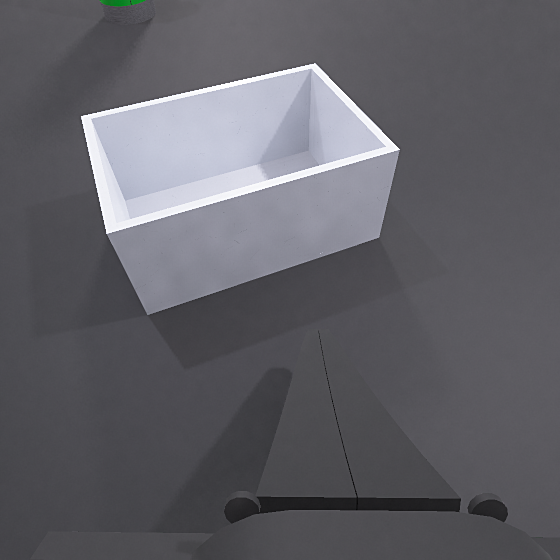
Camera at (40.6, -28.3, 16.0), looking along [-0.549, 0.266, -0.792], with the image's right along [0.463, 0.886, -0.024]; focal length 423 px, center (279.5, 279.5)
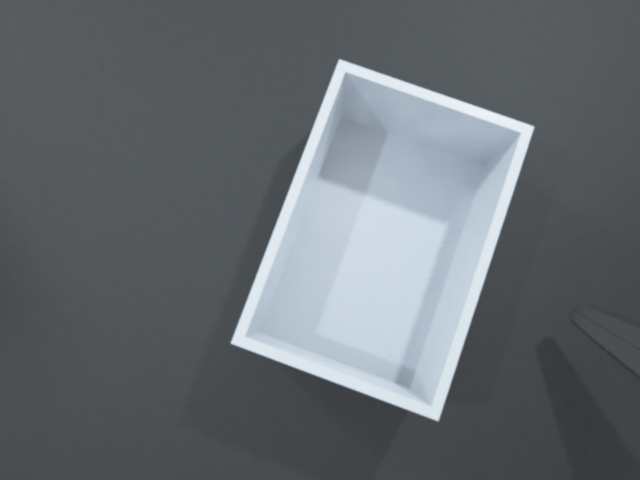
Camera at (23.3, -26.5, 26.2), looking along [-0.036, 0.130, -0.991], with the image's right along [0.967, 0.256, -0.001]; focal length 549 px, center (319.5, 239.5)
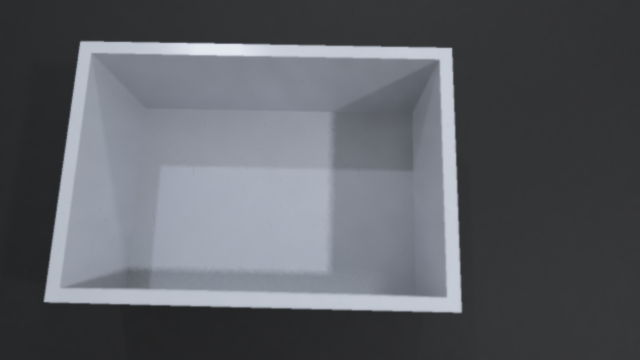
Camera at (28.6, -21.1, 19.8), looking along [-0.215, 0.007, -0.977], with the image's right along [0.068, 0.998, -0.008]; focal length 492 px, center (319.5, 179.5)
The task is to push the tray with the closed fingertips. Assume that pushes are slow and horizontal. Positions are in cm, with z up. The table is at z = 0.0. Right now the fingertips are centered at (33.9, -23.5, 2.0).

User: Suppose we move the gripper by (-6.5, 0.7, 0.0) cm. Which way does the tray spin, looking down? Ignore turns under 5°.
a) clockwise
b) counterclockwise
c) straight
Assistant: c

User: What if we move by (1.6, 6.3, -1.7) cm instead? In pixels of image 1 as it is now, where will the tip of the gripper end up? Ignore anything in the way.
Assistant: (460, 321)
